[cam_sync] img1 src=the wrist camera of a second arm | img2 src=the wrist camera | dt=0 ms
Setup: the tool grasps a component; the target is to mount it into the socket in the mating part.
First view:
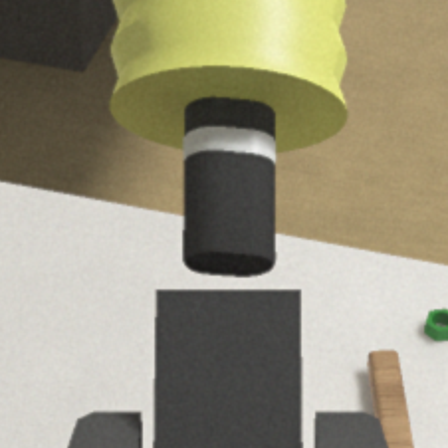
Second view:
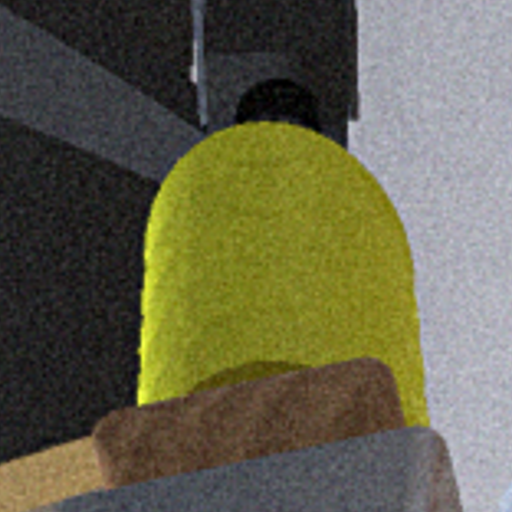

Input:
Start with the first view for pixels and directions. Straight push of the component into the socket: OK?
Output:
Not yet. Twist the component 11° clockwise, as seen from its rear end. Then push it straight in.
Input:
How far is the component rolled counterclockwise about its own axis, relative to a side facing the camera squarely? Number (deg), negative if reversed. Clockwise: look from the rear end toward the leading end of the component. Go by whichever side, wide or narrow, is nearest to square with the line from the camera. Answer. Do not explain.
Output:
11
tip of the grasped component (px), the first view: x=229, y=264
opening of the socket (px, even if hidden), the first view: x=228, y=309
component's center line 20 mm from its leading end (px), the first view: x=229, y=102
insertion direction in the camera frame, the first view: [0.00, 0.96, -0.28]
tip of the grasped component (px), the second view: x=278, y=166
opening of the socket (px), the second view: x=278, y=136
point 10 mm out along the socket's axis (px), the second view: x=280, y=192
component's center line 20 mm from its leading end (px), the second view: x=281, y=287
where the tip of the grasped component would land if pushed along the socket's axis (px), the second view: x=277, y=136
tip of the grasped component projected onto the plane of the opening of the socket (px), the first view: x=229, y=309
